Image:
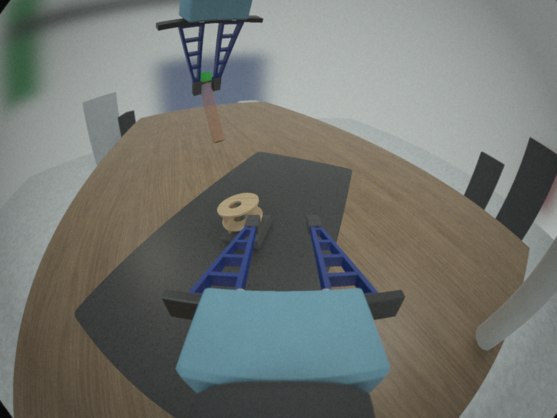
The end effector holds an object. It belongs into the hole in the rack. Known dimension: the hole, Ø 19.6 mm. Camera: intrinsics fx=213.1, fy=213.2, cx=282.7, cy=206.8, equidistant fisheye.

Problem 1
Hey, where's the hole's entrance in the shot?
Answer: [235, 204]
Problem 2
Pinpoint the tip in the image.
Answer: [219, 141]
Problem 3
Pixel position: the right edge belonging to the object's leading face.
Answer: [224, 139]
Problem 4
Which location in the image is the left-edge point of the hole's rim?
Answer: [228, 206]
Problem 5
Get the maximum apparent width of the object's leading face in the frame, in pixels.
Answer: 11 px
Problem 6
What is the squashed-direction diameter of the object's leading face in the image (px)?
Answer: 1 px
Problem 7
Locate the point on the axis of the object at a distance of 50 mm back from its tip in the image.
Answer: [209, 104]
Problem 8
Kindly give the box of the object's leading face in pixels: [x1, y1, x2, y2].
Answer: [213, 139, 224, 143]
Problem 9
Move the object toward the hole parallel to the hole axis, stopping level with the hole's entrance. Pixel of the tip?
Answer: [237, 200]
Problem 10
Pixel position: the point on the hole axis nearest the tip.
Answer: [215, 143]
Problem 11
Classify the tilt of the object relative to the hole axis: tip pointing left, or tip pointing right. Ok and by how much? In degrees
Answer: Left, 1°
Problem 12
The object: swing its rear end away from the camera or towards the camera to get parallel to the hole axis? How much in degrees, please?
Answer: Towards, 3°
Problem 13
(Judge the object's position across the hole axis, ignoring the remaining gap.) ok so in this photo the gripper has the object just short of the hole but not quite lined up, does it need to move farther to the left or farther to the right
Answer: farther to the left
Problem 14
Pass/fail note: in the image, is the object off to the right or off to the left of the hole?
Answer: Off to the right
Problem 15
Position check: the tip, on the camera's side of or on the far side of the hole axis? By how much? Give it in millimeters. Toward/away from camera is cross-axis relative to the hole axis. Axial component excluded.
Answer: Unclear from this view: probably between 3 mm to the far side and 17 mm to the far side. A closer look or another angle would help.
